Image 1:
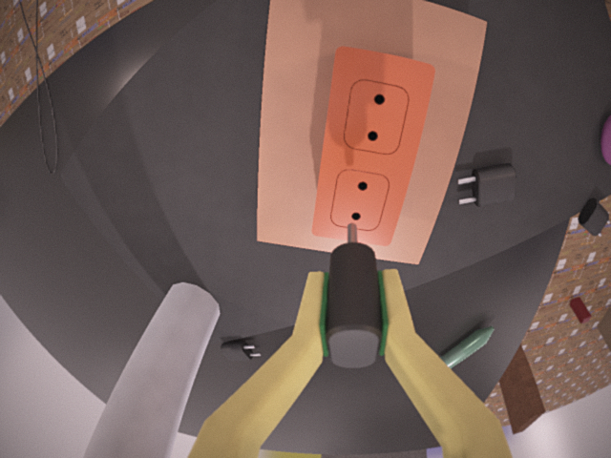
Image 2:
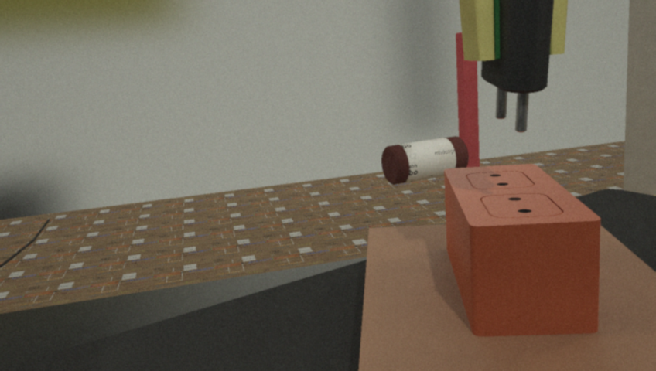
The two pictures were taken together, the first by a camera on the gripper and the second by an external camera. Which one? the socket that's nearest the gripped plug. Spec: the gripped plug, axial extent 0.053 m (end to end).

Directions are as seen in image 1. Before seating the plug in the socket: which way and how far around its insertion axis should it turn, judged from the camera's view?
clockwise 13°
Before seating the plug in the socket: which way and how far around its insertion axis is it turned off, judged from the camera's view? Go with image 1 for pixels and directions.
counterclockwise 13°
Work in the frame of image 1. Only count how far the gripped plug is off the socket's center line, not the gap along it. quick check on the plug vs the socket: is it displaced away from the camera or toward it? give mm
away from the camera, 2 mm
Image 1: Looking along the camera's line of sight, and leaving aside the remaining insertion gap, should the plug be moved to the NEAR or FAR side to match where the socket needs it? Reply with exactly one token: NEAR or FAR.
NEAR
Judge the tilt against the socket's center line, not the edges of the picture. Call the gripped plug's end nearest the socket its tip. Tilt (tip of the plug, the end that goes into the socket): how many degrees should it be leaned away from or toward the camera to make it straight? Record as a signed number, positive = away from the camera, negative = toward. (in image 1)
9°
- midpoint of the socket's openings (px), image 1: (359, 201)
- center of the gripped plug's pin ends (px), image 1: (352, 241)
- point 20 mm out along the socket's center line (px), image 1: (361, 220)
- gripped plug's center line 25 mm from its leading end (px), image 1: (353, 285)
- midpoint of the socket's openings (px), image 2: (519, 204)
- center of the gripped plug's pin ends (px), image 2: (510, 124)
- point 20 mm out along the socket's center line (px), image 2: (519, 157)
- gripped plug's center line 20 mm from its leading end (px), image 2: (513, 74)
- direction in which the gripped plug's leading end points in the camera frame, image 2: [0.06, 0.92, 0.38]
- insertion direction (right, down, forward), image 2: [0.08, 0.97, 0.23]
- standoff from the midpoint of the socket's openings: 35 mm
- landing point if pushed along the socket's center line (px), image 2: (511, 207)
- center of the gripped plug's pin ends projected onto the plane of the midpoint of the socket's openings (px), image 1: (350, 206)
